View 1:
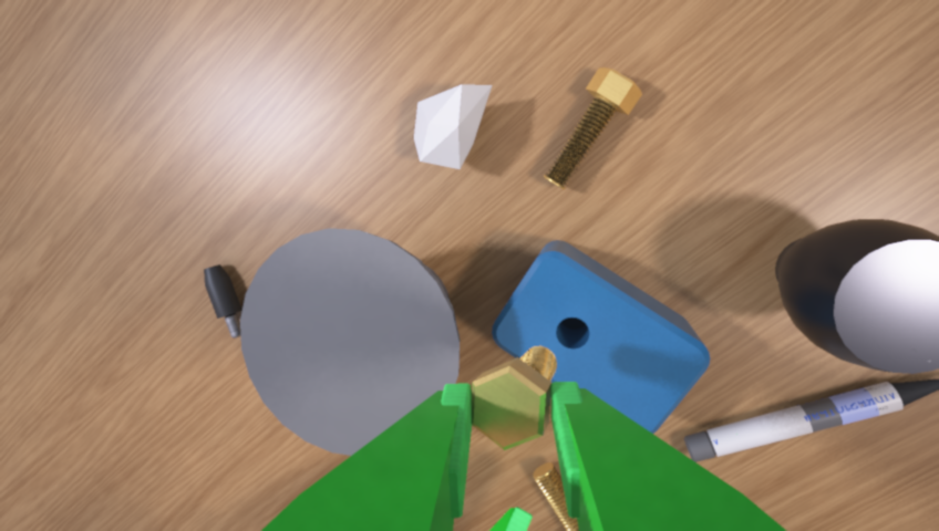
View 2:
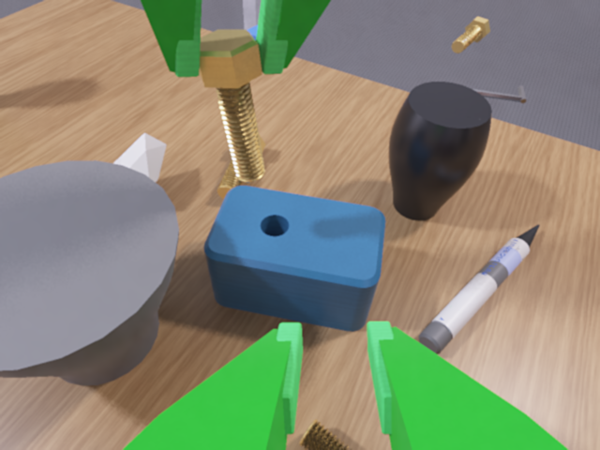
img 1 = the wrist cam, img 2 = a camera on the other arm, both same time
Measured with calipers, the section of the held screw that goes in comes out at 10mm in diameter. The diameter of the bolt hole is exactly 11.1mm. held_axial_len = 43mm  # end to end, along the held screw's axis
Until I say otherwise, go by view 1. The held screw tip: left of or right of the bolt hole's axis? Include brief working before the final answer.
Tip at x=540, y=362, bolt hole at x=572, y=333
Gap along the axis ≈ 29.7 mm
Pushed straight in, it lands at x=547, y=333
Its miss has a component of 24.5 px left
Scale that way ≈ 3.01 px/mm
Offset = 24.5 / 3.01 = 8.1 mm
Final answer: Left
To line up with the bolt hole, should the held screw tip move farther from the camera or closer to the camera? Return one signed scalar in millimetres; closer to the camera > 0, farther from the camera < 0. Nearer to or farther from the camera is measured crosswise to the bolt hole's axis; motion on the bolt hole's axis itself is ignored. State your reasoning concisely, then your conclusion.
View 1: tip at x=540, y=362, bolt hole at x=572, y=333
View 2: tip at x=250, y=173, bolt hole at x=274, y=225
Let g be the gap along the axis, d the offset away from view 1's camera, and s the offset to the right in view 1
s ≈ -8.1 mm
In view 1 it looks 9.4 mm out along the axis: 0.28 g + 0.96 d + 0.08 s = 9.4
In view 2 it looks 17.1 mm out along the axis: 0.65 g - 0.75 d + 0.13 s = 17.1
Solving: g = 29.9 mm, d = 1.7 mm
Final answer: 1.7
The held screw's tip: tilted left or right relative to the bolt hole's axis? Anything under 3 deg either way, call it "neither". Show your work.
Tip at x=540, y=362
30 mm back along its center line: x=518, y=392
If it were straight, that would be at x=528, y=406
The difference has a component of 12.2 px left
At about 4.4 px/mm, that's 12.2 / 4.4 = 2.8 mm
Its tail end leans asin(2.8 / 30) = 5° that way, so its tip points right
Final answer: Right
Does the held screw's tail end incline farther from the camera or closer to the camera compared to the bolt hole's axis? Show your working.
Tip at x=540, y=362
30 mm back along its center line: x=518, y=392
If it were straight, that would be at x=528, y=406
The difference has a component of 11.9 px closer to the camera
At about 4.07 px/mm, that's 11.9 / 4.07 = 2.9 mm
Its tail end leans asin(2.9 / 30) = 6° that way, so its tip points farther from the camera
Final answer: Closer
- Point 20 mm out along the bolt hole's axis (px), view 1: x=570, y=352
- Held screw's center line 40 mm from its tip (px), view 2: x=226, y=52
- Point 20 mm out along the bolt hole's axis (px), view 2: x=274, y=187
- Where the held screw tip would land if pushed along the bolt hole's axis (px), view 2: x=254, y=231
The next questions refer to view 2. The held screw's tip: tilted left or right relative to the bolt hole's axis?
Right
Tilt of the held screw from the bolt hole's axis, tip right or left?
Right
